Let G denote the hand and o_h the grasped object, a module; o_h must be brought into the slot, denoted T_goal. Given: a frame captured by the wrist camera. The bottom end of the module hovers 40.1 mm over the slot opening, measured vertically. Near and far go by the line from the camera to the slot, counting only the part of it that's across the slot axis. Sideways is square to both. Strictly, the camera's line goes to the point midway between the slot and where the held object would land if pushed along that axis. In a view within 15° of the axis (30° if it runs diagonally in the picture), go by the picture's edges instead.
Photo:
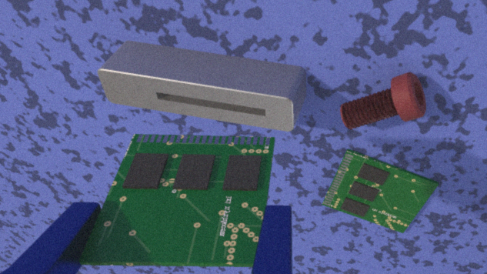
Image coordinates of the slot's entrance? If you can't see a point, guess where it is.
x=210, y=104
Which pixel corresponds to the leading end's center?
x=205, y=137
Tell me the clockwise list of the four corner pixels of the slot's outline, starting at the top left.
x=155, y=92, x=265, y=109, x=265, y=116, x=157, y=99
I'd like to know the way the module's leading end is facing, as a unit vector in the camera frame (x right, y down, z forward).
[-0.02, -0.74, 0.67]
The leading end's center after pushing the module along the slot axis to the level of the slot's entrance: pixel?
x=244, y=68
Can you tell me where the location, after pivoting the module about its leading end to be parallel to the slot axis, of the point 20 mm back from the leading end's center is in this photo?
x=179, y=181
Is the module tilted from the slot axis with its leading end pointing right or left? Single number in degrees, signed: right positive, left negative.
-9
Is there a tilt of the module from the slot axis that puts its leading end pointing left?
Yes
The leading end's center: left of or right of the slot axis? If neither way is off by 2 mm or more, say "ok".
Right
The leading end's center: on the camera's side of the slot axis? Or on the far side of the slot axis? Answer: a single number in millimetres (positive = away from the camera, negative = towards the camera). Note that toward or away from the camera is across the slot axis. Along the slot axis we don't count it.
-25.5
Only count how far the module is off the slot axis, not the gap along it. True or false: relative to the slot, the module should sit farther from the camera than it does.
True
